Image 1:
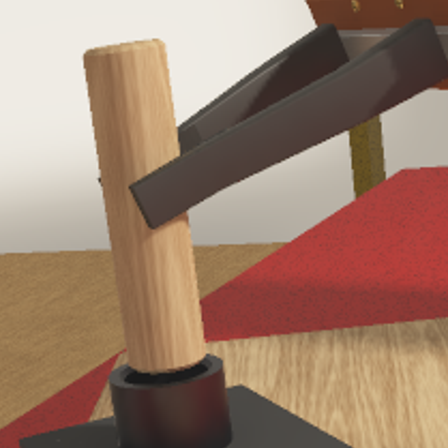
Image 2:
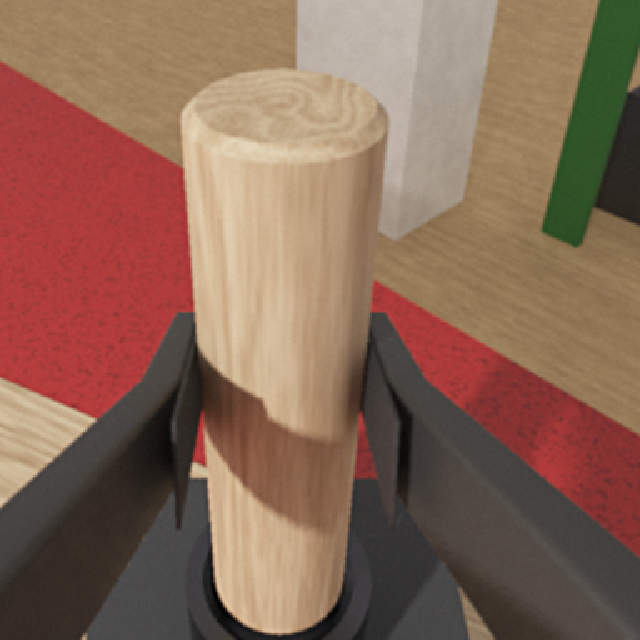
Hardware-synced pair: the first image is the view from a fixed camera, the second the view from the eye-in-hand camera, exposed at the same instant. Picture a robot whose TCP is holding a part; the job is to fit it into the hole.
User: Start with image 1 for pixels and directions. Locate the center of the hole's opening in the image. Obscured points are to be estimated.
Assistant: (165, 369)

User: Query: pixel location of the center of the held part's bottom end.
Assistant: (167, 362)

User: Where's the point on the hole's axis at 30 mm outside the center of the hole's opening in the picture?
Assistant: (155, 297)

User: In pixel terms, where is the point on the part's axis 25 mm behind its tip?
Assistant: (159, 302)

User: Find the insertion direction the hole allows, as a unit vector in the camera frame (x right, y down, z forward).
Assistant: [0.14, 0.95, 0.28]

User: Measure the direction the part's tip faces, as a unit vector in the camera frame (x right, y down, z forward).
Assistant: [0.14, 0.95, 0.28]

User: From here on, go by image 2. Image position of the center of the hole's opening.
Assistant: (278, 574)

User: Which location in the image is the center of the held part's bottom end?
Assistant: (279, 573)

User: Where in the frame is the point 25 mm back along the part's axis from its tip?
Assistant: (279, 511)

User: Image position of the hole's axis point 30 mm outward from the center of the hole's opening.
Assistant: (279, 499)

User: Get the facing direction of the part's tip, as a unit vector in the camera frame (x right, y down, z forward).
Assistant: [0.00, 0.83, 0.56]

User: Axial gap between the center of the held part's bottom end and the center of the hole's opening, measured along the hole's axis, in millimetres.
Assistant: 2.6 mm

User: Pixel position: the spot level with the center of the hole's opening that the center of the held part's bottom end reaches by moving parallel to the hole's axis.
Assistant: (279, 579)

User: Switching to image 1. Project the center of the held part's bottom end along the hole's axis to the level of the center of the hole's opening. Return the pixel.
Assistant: (168, 368)

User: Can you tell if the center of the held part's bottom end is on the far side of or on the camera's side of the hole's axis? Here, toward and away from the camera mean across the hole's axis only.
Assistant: far side

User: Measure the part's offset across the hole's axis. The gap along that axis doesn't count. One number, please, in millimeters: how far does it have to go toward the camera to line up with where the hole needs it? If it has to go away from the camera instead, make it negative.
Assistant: +0.7 mm

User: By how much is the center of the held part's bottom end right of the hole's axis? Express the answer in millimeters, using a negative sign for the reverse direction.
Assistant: 1.3
